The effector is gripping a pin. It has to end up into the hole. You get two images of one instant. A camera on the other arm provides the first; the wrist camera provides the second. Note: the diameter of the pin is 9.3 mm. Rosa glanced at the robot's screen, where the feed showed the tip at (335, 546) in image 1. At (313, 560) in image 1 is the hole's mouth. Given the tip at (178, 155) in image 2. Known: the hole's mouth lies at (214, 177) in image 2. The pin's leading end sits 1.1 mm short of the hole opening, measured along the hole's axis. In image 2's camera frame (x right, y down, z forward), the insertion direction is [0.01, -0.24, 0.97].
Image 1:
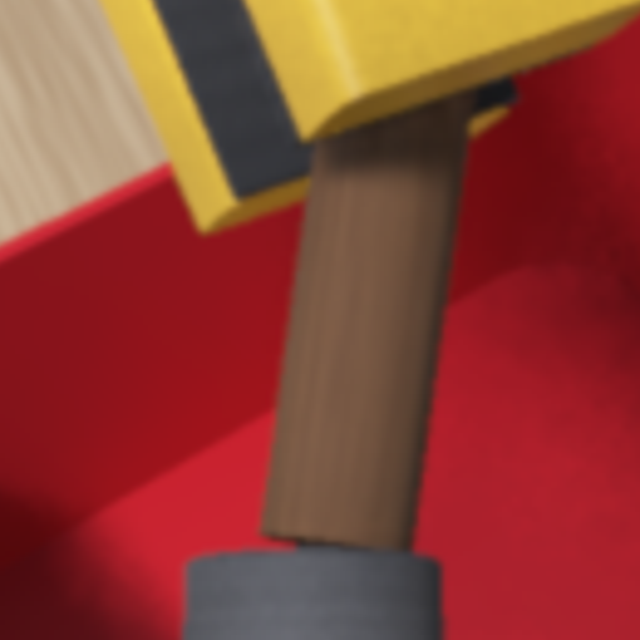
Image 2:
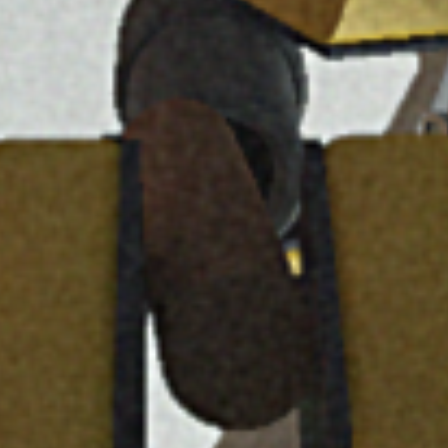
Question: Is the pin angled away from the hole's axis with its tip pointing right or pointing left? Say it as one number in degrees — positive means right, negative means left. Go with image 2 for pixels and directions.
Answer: -5
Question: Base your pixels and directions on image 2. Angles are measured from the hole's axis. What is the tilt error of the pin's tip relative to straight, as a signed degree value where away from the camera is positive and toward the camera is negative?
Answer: +7°
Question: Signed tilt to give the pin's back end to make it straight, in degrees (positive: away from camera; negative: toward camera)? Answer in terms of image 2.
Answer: +7°
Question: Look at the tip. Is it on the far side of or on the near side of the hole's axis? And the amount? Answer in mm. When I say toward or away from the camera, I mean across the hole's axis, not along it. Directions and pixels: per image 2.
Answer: Near side, 2.5 mm
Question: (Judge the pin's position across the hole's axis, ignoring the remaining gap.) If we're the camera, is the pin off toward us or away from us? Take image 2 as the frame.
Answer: toward us
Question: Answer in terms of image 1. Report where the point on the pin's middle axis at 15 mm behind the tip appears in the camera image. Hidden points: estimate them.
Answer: (369, 301)
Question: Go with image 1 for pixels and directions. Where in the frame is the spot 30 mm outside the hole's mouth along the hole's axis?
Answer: (310, 64)
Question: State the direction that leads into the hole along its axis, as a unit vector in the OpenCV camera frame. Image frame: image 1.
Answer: [0.00, 0.99, -0.17]
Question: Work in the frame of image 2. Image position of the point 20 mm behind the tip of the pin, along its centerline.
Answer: (204, 236)
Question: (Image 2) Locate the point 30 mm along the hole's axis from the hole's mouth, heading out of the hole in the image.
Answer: (225, 371)
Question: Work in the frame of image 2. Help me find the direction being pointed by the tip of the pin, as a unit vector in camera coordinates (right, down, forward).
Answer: [-0.07, -0.11, 0.99]
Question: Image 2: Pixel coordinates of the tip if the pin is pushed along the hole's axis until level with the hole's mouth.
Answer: (178, 149)
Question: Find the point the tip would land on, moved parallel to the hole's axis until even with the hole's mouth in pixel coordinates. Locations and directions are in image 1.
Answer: (335, 565)
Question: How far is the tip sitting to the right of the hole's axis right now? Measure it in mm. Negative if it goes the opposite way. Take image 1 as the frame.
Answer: 1.3
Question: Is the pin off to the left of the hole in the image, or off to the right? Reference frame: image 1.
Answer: It's off to the right.
